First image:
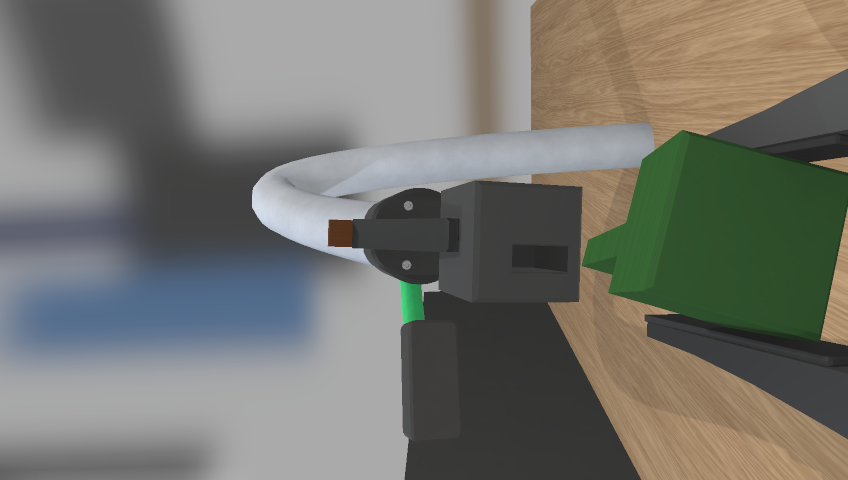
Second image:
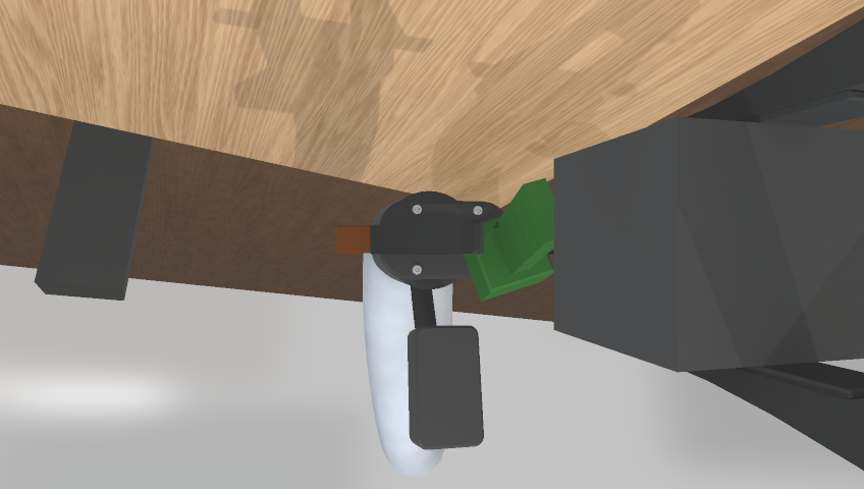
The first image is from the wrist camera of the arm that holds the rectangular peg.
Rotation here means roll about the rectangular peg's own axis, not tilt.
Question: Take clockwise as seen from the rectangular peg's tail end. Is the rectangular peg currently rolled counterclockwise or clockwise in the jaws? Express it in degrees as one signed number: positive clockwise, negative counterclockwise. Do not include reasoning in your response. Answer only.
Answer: 15
